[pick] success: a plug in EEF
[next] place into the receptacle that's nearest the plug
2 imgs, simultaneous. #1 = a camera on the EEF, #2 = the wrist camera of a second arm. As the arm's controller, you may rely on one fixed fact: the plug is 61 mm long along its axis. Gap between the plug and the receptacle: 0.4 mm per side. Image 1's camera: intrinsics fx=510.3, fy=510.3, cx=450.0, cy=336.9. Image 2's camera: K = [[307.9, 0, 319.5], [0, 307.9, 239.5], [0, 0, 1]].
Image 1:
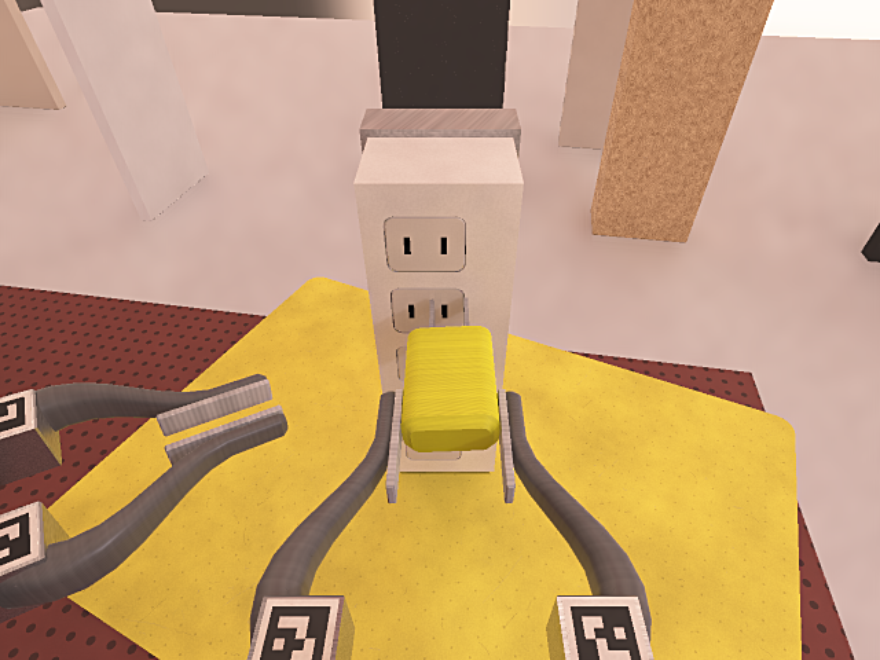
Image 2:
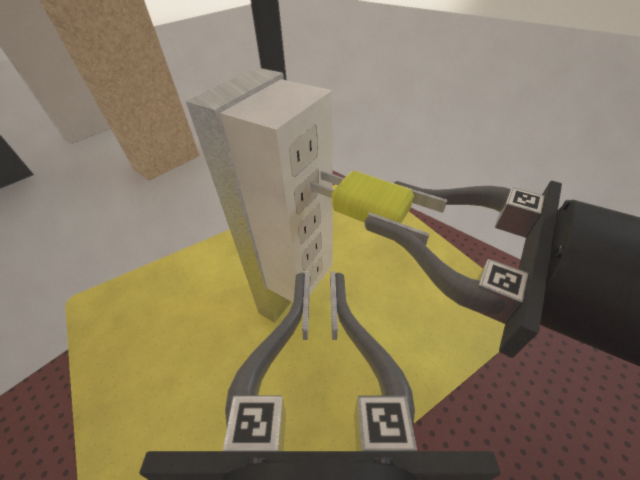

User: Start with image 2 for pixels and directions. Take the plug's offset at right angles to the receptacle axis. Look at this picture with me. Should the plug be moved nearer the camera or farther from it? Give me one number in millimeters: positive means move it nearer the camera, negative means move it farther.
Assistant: +3.0 mm

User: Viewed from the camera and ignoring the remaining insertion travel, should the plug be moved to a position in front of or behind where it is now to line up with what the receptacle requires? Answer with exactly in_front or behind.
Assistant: in_front

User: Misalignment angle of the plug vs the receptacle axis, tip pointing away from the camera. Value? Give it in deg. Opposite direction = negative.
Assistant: -1

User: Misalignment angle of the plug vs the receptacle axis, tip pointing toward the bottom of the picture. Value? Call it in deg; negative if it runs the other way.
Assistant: -1

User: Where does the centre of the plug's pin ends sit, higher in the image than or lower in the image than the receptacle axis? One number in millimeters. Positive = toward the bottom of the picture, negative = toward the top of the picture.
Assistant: -8.8

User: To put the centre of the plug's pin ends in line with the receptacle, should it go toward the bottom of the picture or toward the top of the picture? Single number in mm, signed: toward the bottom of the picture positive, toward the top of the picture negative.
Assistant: 8.8

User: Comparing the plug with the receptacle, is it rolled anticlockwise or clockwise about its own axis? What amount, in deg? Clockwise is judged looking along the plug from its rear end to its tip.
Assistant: anticlockwise, 3°

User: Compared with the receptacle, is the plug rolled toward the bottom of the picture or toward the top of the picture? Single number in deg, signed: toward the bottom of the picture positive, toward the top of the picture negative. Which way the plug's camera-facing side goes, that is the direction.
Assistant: 3
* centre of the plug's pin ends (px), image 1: (449, 304)
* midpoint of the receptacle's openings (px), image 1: (428, 311)
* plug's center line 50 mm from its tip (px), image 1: (450, 409)
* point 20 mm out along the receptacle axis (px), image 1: (426, 347)
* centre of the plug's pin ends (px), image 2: (315, 180)
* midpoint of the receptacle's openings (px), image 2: (307, 191)
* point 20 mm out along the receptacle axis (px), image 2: (334, 201)
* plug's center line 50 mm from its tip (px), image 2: (387, 206)
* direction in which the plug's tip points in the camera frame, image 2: [-0.85, -0.38, 0.36]
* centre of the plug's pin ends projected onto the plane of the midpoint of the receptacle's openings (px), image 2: (314, 179)
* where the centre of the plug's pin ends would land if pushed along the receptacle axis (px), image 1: (449, 302)
